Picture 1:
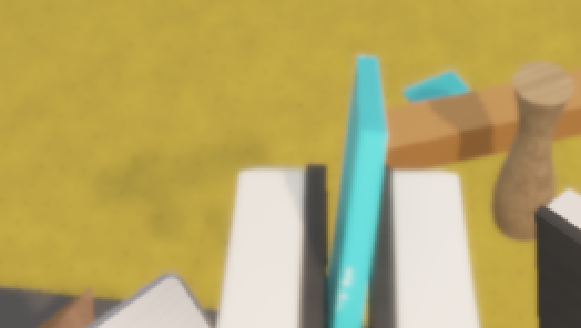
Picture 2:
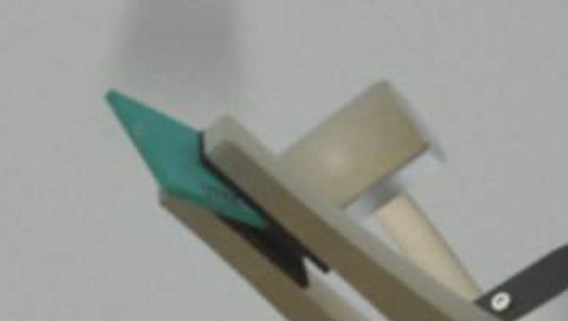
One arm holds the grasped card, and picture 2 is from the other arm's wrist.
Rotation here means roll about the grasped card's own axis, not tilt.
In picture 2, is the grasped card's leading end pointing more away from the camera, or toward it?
toward

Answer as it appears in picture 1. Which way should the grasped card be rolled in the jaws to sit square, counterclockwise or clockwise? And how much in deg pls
counterclockwise, 7°

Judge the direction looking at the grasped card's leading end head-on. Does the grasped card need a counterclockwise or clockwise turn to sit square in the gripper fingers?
clockwise

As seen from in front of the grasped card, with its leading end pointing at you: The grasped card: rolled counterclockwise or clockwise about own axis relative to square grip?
counterclockwise

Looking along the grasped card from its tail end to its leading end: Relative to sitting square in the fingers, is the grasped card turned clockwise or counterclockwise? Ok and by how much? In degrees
clockwise, 7°
